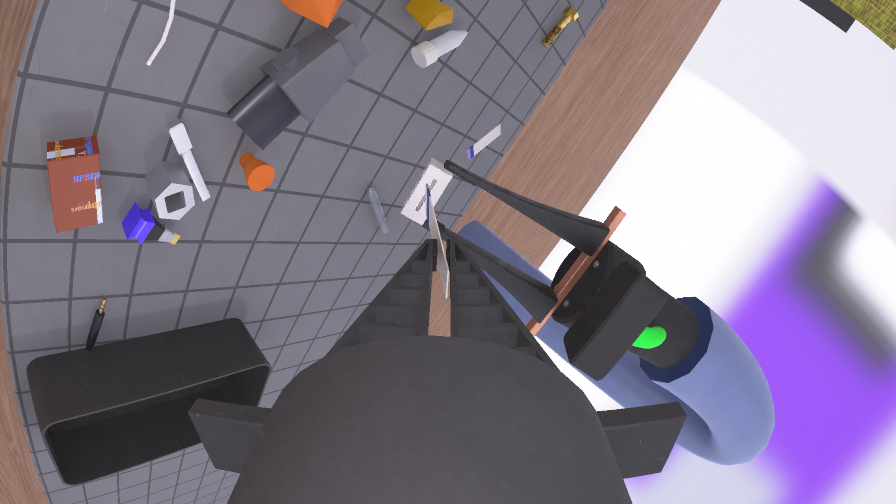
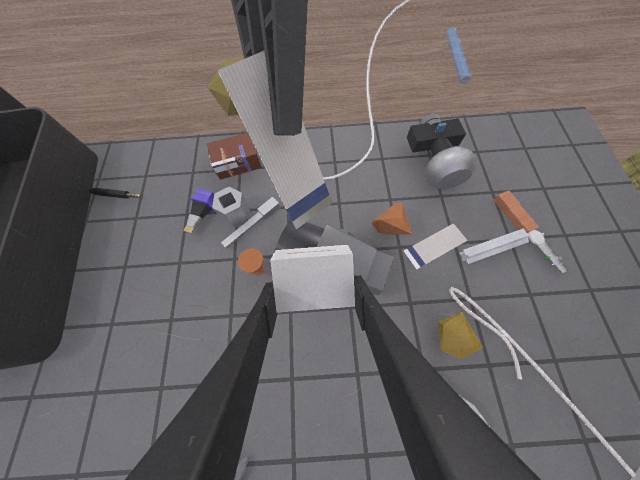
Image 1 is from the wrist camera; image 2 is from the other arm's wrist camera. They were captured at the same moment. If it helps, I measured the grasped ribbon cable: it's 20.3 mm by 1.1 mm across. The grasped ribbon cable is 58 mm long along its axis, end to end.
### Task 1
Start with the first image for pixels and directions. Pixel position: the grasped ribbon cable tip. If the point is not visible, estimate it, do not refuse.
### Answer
x=426, y=198
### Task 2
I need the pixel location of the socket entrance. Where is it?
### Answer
x=425, y=195
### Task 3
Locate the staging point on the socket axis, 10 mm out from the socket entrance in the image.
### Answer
x=425, y=199
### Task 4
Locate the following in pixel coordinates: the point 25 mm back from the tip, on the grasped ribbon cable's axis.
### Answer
x=434, y=231
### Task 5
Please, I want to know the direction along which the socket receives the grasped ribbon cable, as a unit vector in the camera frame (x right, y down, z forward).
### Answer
[0.00, -0.37, 0.93]
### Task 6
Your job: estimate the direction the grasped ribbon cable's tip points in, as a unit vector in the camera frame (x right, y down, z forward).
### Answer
[-0.19, -0.73, 0.65]
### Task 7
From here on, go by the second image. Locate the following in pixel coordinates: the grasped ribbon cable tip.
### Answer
x=314, y=215
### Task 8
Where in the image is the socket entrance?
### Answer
x=311, y=251
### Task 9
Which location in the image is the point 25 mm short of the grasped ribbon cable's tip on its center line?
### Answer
x=291, y=161
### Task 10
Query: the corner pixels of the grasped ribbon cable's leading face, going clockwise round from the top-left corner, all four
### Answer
x=295, y=228, x=330, y=202, x=332, y=202, x=296, y=229
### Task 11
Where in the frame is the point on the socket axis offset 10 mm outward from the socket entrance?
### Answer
x=309, y=228
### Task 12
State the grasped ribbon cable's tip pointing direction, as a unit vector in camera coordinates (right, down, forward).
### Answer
[0.33, 0.75, 0.58]
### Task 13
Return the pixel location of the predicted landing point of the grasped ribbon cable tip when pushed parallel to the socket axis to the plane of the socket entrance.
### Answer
x=317, y=250
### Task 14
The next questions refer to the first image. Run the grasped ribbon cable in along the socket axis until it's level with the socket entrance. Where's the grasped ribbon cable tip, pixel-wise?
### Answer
x=428, y=191
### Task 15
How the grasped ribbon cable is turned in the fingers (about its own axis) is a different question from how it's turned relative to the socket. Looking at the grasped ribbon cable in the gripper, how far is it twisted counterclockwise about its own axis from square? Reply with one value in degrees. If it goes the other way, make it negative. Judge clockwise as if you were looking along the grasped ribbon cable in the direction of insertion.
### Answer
-2
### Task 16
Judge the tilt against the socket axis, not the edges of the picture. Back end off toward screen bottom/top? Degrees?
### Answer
Toward screen bottom, 26°
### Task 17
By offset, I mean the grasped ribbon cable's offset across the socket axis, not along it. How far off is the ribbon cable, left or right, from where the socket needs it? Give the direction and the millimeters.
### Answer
1.2 mm right
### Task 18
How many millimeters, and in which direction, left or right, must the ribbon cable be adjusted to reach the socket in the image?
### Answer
1.2 mm, left
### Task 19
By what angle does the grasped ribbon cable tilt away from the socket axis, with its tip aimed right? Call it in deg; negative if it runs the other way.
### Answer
-11
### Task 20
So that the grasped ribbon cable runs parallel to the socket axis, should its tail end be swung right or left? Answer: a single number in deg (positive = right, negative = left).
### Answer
-11
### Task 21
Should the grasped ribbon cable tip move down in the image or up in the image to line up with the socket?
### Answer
Down
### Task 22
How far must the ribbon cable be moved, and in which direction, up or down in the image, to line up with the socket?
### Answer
2.0 mm down
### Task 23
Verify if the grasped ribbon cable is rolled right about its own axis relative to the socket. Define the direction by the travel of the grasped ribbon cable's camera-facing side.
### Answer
No
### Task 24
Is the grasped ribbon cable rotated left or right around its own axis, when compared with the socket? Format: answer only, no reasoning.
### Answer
Left
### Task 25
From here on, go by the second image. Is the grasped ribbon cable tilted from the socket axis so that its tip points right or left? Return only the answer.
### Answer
Right
